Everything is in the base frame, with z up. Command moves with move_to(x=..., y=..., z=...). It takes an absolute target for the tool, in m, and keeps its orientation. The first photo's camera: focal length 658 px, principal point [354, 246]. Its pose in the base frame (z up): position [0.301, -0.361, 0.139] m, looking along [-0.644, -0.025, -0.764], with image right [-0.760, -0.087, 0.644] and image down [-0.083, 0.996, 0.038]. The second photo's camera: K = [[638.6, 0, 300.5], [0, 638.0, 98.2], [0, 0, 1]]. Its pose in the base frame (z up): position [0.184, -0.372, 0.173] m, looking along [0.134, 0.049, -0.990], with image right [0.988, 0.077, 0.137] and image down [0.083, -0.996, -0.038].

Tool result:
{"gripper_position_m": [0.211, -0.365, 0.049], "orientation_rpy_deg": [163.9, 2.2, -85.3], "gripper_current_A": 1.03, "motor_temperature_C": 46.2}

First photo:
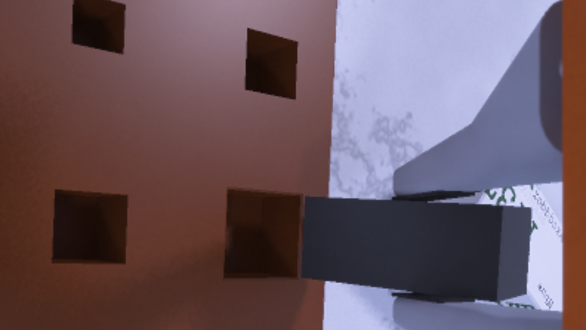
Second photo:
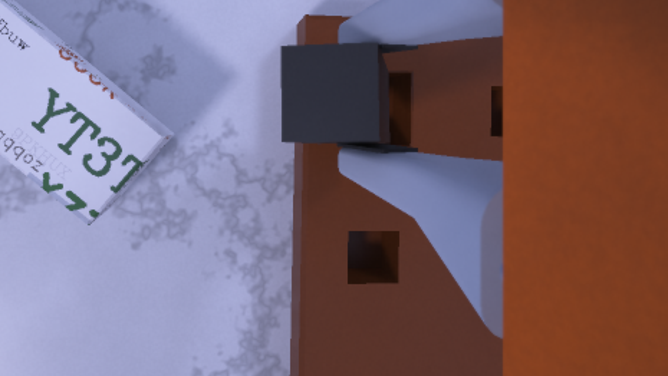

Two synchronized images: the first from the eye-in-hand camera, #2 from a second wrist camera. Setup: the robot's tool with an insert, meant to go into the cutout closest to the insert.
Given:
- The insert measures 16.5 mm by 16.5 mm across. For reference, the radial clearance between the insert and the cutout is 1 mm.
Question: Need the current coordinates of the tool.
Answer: [0.211, -0.365, 0.049]
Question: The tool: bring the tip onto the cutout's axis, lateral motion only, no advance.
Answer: move_to(x=0.219, y=-0.364, z=0.049)
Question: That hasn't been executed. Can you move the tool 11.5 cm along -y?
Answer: move_to(x=0.211, y=-0.480, z=0.049)
